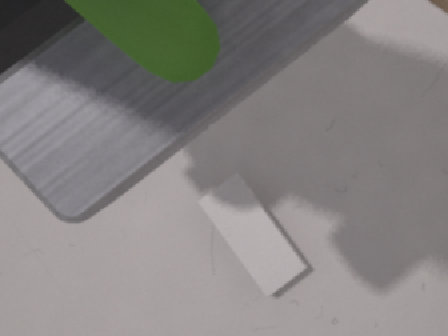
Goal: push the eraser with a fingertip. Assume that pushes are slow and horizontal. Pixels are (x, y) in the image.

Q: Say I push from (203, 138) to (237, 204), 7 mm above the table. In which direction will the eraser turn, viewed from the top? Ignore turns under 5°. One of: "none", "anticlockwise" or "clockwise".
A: none
